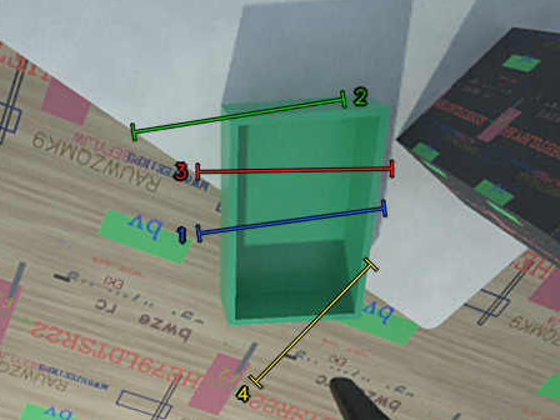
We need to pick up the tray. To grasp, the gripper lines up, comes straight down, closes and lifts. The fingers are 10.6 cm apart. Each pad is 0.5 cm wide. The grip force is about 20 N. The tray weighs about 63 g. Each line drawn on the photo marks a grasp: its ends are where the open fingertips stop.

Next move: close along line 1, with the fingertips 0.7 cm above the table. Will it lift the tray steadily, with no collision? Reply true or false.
true
